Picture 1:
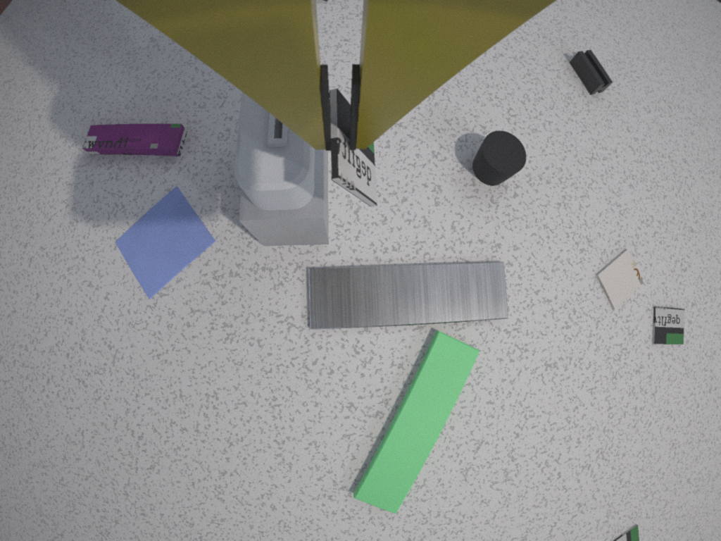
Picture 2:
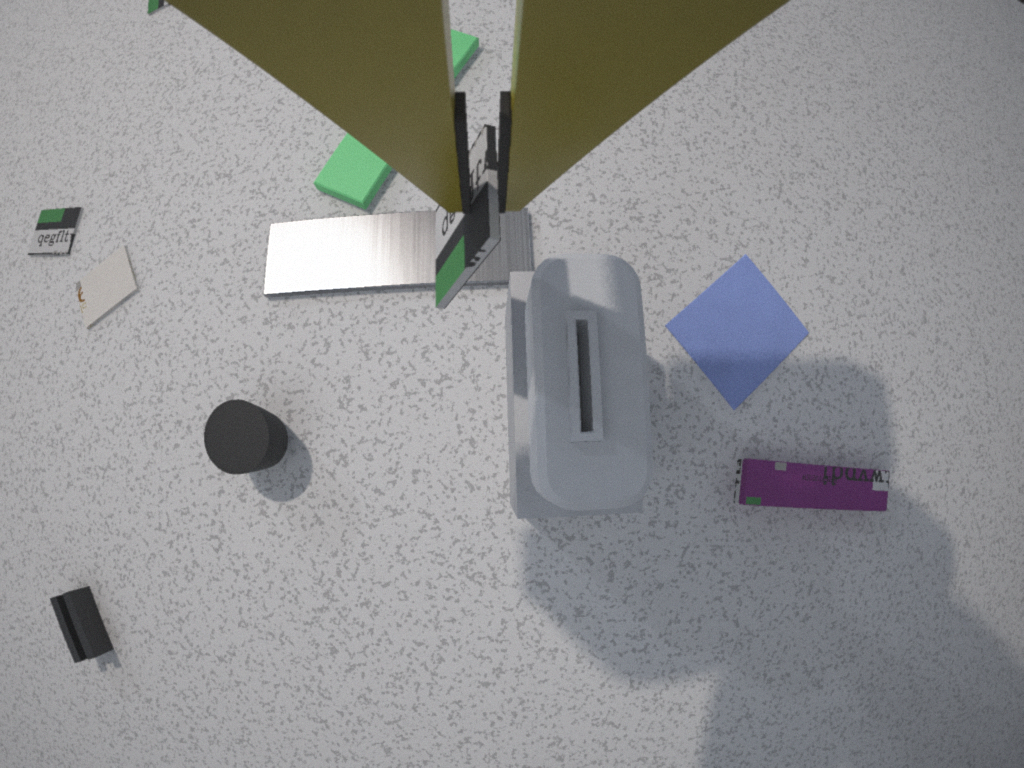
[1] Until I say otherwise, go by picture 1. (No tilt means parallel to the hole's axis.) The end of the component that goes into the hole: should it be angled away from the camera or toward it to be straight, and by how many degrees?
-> Toward the camera, 3°

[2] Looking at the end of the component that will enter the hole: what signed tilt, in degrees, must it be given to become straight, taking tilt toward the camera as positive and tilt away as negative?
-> 3°

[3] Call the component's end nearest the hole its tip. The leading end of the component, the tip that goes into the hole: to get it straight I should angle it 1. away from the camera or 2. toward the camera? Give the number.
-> 2

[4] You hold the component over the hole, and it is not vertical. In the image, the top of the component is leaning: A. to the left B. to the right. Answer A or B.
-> A

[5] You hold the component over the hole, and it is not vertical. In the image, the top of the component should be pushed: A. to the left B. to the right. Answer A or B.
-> B

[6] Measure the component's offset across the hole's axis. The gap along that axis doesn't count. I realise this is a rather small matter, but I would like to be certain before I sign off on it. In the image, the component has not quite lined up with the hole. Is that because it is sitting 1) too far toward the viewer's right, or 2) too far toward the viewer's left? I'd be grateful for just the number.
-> 1

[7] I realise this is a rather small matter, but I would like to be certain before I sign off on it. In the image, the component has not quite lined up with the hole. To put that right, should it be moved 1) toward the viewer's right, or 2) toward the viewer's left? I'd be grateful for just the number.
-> 2

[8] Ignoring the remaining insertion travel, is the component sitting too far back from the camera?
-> No.

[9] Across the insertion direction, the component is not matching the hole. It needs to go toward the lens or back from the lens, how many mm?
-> Back from the lens, 28.7 mm.

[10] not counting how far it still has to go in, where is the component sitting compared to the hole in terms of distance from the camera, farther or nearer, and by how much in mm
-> nearer, 28.7 mm
